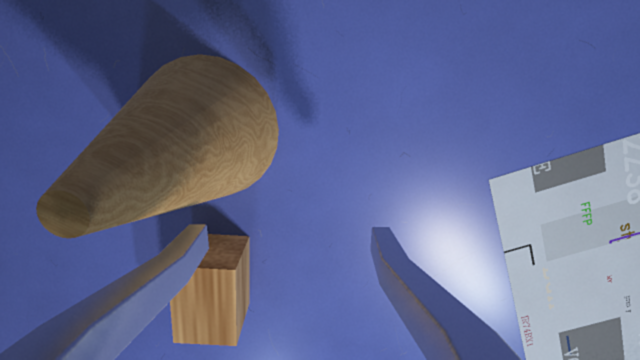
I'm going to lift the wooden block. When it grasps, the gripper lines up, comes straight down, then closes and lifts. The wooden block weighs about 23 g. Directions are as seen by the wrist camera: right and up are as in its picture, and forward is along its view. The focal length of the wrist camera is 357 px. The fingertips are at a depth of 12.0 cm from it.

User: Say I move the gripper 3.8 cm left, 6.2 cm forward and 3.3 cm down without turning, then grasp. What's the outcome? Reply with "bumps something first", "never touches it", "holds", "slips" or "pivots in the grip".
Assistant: holds

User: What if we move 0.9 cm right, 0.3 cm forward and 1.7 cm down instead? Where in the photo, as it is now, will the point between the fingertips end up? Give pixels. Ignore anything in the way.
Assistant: [315, 285]
